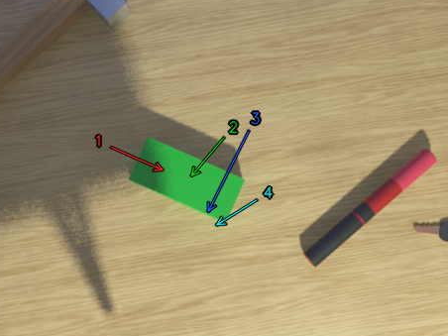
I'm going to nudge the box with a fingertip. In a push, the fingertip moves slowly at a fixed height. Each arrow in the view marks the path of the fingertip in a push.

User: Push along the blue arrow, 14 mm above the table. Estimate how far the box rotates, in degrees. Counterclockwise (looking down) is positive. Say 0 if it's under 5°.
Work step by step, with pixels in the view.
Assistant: The push goes from (248, 130) to (208, 211).
In the view, it goes mostly down.
The center of mass is at (187, 180).
The push's line passes right of the center of mass.
Pushing down, right of the center of mass, turns it clockwise.
Answer: -44
